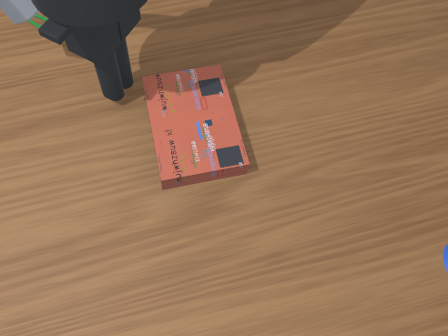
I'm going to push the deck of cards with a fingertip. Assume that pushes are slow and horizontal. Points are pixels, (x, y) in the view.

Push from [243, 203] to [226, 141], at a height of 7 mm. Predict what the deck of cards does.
It slides, and turns counterclockwise by about 25° (seen from above).
